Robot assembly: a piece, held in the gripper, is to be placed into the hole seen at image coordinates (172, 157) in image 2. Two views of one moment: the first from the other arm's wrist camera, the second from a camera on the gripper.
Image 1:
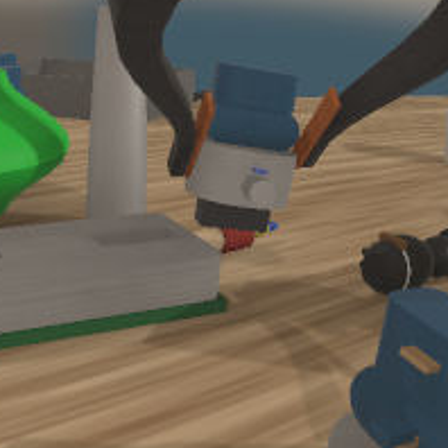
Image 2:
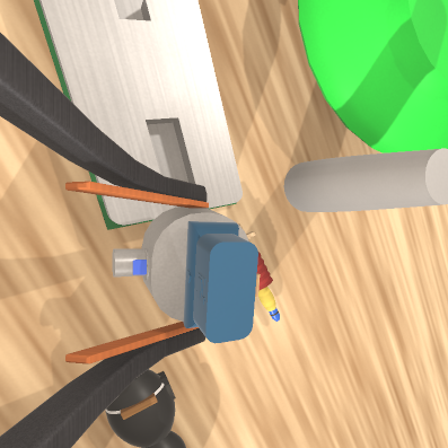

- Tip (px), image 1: (230, 226)
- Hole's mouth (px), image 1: (134, 236)
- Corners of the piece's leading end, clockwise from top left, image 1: (195, 220), (257, 227), (264, 233), (200, 226)
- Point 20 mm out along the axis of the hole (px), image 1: (137, 172)
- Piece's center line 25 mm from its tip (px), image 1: (244, 149)
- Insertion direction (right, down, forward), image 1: [-0.01, 0.90, 0.43]
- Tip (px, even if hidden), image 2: (182, 249)
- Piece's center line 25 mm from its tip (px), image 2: (203, 267)
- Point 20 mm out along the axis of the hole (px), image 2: (185, 151)
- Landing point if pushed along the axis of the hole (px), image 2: (181, 249)
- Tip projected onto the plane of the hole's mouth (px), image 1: (229, 232)
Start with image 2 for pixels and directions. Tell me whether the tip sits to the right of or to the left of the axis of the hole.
Right
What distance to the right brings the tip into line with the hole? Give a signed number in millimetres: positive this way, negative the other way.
-1.2
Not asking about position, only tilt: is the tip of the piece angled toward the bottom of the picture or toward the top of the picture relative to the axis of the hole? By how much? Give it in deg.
Up, 6.5 degrees
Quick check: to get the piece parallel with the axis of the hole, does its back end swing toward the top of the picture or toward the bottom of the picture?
Up
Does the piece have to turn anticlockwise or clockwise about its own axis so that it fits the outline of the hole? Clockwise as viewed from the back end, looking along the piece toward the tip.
Anticlockwise
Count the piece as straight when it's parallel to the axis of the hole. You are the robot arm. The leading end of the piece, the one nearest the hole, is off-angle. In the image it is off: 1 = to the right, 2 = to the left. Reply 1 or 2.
2
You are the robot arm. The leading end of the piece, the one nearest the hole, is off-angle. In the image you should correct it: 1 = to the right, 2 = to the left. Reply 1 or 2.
1
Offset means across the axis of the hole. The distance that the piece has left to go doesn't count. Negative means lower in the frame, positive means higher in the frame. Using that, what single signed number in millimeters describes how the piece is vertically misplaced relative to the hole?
-31.2 mm
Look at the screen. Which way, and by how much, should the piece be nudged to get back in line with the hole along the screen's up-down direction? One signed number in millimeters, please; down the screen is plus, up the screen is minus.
-31.2 mm
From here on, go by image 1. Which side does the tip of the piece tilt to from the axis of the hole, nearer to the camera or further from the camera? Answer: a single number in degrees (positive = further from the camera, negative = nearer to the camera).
-3.6
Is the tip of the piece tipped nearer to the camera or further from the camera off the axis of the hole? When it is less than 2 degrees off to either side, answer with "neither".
Nearer
